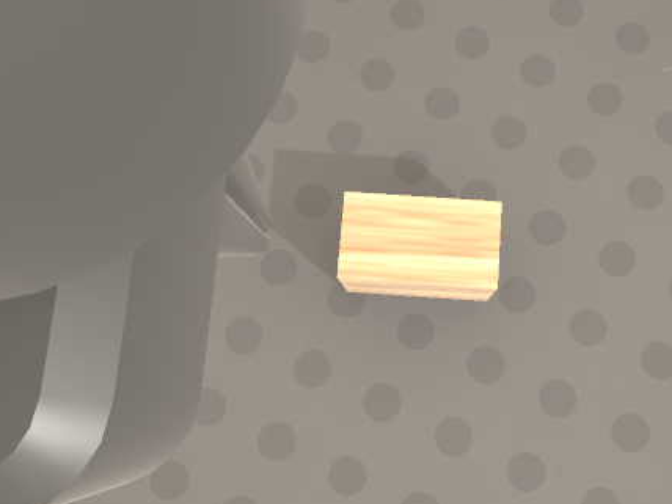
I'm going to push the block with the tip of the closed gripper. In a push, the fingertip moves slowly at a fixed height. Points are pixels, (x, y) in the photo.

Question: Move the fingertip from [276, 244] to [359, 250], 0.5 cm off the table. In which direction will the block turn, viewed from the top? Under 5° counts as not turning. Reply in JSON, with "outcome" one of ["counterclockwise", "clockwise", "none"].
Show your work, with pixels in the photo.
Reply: In the photo, it goes mostly right.
The center of mass is at [419, 249]. Projected to the push's height, it's at [419, 255].
The push's line passes through the center of mass.
Pushing right, through the center of mass, slides it with almost no turn.
Answer: {"outcome": "none"}
